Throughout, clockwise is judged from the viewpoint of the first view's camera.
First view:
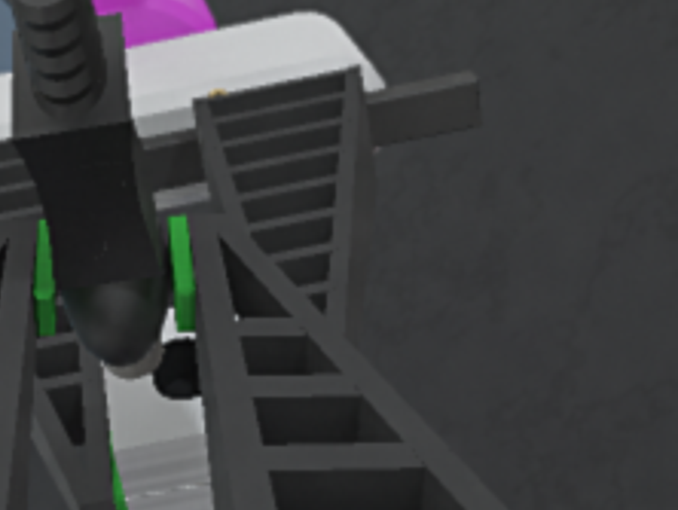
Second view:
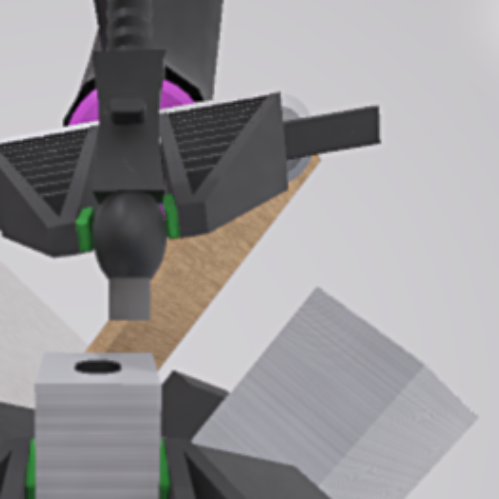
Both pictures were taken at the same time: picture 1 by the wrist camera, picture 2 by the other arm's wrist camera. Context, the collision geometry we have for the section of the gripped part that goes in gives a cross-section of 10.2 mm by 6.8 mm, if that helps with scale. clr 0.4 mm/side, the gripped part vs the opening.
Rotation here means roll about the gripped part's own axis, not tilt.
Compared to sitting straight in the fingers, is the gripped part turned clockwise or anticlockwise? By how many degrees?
Anticlockwise, 2°
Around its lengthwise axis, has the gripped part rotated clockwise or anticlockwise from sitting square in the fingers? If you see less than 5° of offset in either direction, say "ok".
ok
